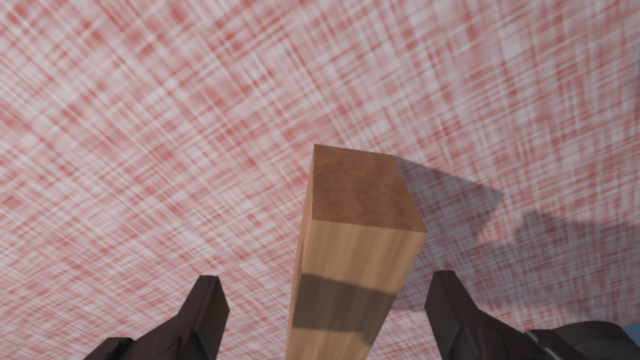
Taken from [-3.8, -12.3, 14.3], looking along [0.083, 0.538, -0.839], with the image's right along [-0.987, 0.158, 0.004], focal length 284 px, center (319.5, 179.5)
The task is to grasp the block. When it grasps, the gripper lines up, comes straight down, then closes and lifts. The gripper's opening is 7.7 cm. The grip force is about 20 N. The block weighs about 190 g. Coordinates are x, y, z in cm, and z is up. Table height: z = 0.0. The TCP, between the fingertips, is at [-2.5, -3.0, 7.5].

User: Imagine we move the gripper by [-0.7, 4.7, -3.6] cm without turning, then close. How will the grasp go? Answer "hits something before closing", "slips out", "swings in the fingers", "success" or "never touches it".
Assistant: success
